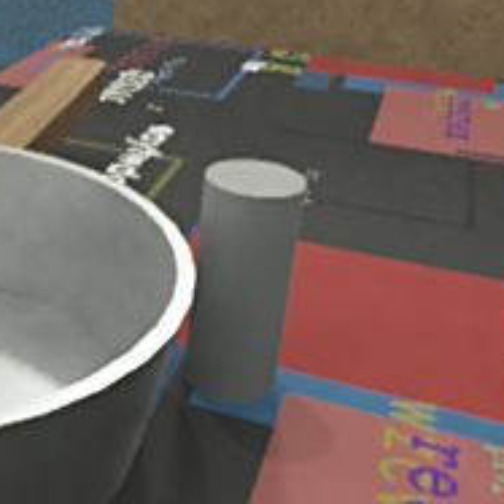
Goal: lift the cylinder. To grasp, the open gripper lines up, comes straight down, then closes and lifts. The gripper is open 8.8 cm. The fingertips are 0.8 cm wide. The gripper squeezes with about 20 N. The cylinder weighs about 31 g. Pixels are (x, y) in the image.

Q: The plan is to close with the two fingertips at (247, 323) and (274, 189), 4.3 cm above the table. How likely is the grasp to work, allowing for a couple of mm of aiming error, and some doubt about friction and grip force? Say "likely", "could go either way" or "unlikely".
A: likely
